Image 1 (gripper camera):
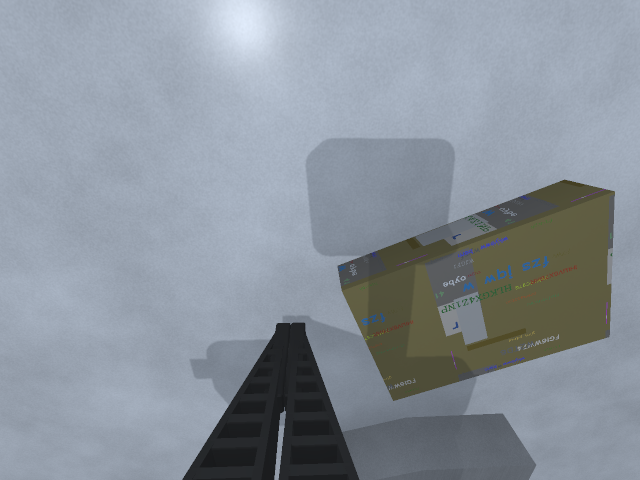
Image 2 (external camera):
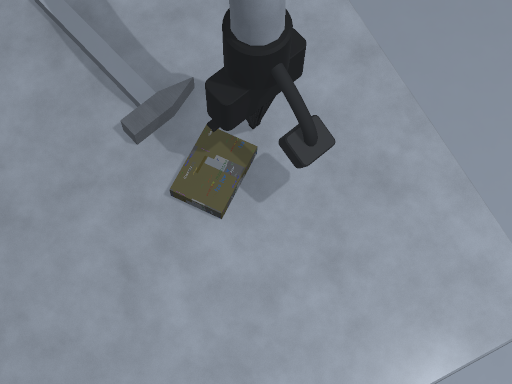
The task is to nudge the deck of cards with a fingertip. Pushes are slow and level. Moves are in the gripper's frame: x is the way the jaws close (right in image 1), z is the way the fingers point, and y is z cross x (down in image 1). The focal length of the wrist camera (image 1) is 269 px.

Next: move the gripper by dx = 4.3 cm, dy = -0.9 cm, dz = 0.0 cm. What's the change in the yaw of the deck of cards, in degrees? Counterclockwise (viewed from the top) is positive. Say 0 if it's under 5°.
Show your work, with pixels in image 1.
The push goes from (291, 329) to (394, 311).
In image 1, it goes mostly right.
The center of mass is at (470, 300).
The push's line passes through the center of mass.
Pushing right, through the center of mass, slides it with almost no turn.
Answer: 0
